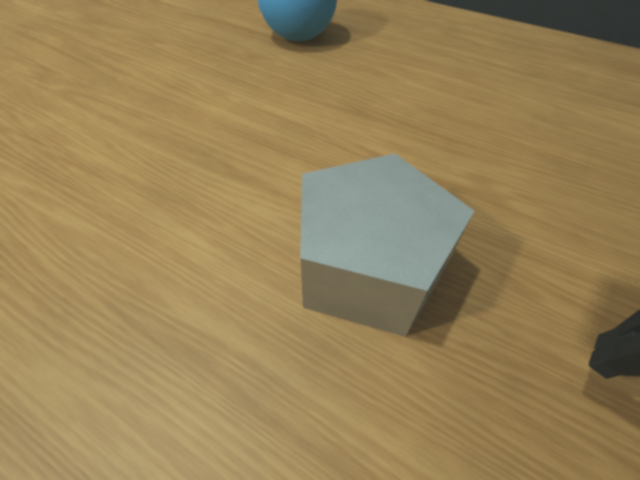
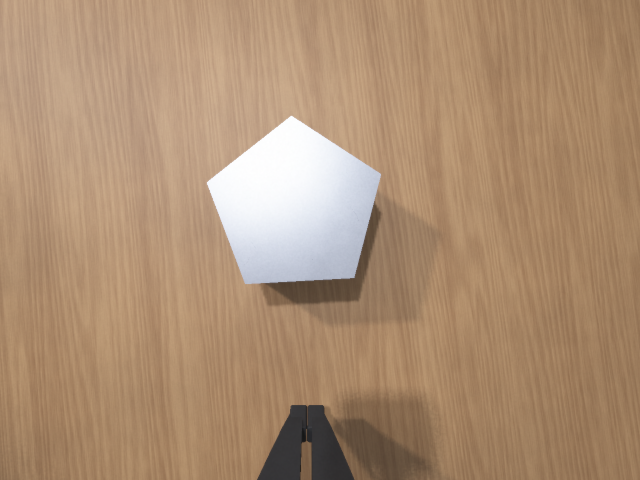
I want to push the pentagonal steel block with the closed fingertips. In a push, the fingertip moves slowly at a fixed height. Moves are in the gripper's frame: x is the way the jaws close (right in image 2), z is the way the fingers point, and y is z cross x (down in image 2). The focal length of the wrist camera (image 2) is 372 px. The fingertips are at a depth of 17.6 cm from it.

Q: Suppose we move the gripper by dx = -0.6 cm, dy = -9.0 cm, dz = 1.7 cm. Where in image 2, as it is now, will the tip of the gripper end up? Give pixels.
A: (297, 219)

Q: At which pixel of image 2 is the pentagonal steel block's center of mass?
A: (297, 211)

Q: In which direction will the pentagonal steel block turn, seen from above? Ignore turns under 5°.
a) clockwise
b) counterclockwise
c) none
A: c

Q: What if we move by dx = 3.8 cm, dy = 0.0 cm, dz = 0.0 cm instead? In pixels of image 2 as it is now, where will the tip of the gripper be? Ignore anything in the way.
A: (386, 412)
